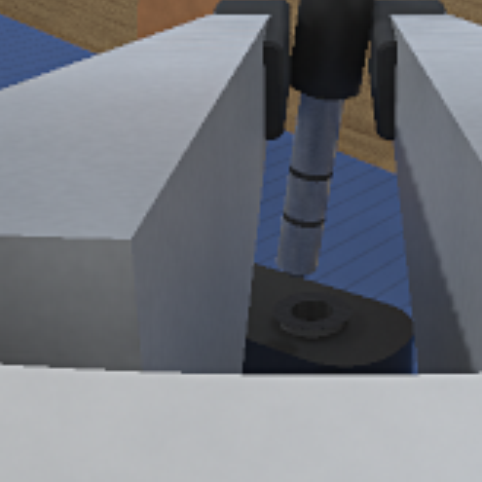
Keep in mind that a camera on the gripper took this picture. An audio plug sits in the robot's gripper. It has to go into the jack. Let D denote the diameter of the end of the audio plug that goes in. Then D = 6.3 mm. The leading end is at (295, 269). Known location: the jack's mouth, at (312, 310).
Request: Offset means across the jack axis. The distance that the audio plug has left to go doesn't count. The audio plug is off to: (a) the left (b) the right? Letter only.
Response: a

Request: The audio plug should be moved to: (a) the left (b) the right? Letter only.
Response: b

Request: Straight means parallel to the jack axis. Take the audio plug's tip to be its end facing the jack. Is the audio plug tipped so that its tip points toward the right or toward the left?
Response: Its tip points toward the left.

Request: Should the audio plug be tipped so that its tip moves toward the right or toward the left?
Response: Its tip should move toward the right.

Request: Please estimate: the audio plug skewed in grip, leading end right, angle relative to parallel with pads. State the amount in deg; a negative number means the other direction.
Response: -8

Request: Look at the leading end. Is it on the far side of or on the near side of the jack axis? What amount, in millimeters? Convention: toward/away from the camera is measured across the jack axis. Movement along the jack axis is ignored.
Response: 3.8 mm to the near side

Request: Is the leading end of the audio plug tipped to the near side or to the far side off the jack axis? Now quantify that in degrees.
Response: 3° to the far side

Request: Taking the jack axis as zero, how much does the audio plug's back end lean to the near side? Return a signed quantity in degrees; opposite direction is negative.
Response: 3

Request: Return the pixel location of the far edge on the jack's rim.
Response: (312, 300)

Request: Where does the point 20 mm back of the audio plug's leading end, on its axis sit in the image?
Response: (314, 150)

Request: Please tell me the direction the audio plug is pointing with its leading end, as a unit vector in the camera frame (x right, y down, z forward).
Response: [-0.15, 0.95, 0.28]

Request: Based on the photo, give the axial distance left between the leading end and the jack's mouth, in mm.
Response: 9.3

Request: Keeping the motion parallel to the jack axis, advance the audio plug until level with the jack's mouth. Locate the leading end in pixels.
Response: (296, 322)
